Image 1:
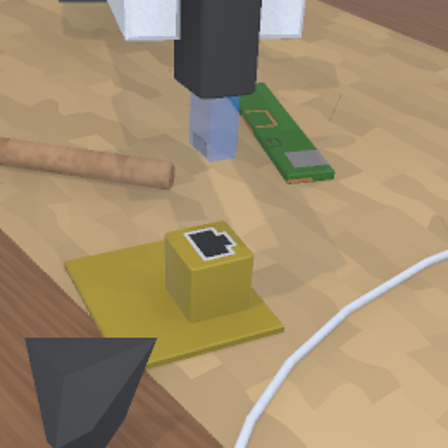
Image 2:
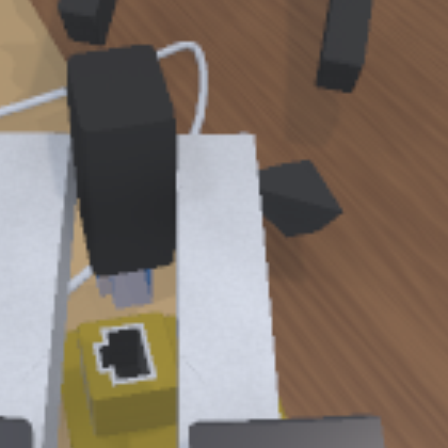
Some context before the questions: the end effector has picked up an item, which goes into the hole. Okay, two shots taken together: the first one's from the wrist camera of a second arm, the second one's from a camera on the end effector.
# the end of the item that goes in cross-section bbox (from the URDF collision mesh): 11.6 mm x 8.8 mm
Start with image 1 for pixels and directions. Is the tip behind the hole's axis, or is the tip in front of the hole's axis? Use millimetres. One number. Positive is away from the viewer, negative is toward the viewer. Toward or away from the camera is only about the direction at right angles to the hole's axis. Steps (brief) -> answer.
Image 1: tip at [211, 151], hole at [208, 243]
Image 2: tip at [127, 280], hole at [128, 353]
Let g be the gap along the axis, d the offset away from image 1's camera, and s the offset to the right in image 1
s ≈ -0.1 mm
In image 1 it looks 21.5 mm out along the axis: 0.84 g + 0.54 d = 21.5
In image 2 it looks 13.4 mm out along the axis: 0.53 g - 0.82 d + 0.23 s = 13.4
Solving: g = 25.5 mm, d = 0.1 mm
=> 0.1

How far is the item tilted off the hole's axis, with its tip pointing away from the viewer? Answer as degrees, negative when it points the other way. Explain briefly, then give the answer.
If it were straight, the item would be seen about 64° from end-on
It's seen about 69° from end-on
Its top leans 69 - 64 = 5° away from the viewer, so its tip points toward the viewer
=> -5
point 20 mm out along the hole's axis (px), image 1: [211, 172]
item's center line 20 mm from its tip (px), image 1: [214, 62]
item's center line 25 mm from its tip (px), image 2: [123, 197]
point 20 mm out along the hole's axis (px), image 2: [127, 297]
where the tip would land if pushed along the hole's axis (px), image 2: [128, 353]
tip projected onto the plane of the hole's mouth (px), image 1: [208, 243]

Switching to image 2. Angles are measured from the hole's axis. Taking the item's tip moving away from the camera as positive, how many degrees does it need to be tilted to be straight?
-4°
